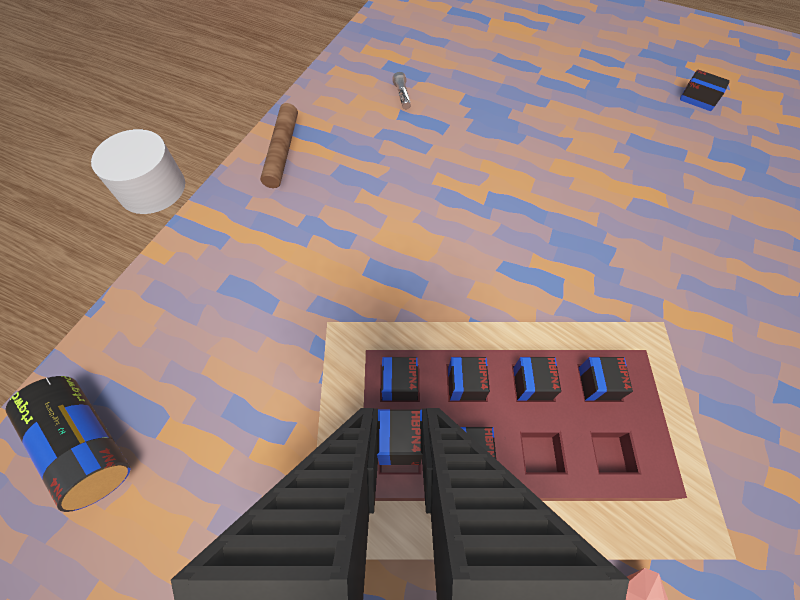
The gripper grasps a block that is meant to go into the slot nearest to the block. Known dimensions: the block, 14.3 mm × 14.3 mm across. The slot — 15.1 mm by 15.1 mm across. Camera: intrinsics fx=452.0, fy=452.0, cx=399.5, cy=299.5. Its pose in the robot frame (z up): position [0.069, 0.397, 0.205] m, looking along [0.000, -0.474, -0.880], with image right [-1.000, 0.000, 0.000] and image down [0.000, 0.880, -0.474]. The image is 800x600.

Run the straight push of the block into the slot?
Yes. It's lined up and straight, so slide it straight in.

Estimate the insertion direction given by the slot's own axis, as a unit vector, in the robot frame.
[0.00, 0.00, -1.00]

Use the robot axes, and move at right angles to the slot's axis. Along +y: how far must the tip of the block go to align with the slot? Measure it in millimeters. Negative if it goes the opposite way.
0

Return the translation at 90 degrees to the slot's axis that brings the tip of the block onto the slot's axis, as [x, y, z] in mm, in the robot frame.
[0.0, 0.0, 0.0]

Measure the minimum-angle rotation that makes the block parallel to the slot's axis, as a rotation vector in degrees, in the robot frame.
[0, 0, 0]

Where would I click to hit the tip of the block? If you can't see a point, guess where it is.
(399, 444)

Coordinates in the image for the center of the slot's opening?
(399, 451)

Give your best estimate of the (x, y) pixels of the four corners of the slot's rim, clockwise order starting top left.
(381, 432), (418, 432), (419, 472), (380, 472)

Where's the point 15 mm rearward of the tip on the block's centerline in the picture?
(399, 435)

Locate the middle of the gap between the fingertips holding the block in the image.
(400, 427)

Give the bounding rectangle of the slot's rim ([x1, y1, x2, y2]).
[380, 432, 419, 472]

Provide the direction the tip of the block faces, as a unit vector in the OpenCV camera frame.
[0.00, 0.47, 0.88]

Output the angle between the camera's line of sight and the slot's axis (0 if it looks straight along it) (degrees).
10 deg

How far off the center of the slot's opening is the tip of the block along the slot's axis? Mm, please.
Unclear when looking along the axis: probably 2 to 21 mm. A look from the side would settle it.

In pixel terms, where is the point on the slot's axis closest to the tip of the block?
(399, 444)

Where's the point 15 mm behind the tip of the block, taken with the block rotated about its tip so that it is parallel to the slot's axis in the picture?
(399, 435)

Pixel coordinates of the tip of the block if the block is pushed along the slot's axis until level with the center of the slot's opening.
(399, 451)

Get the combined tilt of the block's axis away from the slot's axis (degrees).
0 deg
